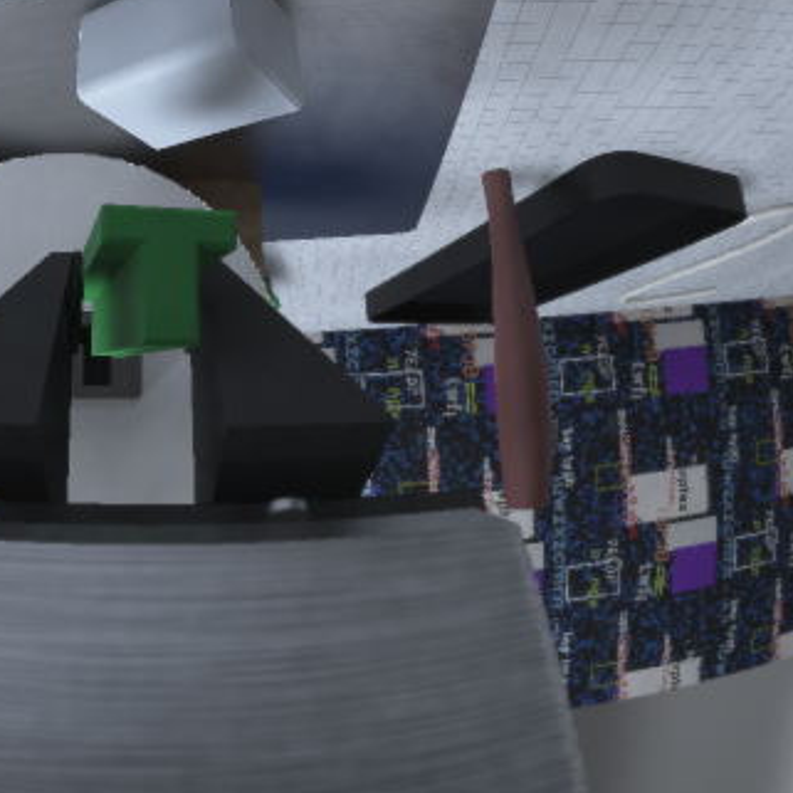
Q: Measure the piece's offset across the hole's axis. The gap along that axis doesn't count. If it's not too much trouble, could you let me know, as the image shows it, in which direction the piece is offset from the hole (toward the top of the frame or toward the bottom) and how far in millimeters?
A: Toward the top of the frame, 2 mm

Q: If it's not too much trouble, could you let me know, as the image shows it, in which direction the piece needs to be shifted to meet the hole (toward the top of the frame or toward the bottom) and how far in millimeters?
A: Toward the bottom of the frame, 2 mm

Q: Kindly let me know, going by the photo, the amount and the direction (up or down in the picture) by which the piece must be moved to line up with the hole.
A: Down, 2 mm

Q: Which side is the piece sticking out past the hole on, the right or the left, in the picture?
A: right

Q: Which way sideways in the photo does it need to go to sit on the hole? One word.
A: left

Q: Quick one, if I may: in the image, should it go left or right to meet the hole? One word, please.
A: left

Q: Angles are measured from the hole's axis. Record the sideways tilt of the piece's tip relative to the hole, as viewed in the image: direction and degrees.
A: Left, 5.3°

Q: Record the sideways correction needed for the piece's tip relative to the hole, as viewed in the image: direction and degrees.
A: Right, 5.3°

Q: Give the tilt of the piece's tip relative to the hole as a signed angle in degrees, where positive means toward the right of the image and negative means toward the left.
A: -5.3°

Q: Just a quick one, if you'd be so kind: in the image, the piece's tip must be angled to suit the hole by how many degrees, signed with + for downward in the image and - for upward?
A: +7.6°
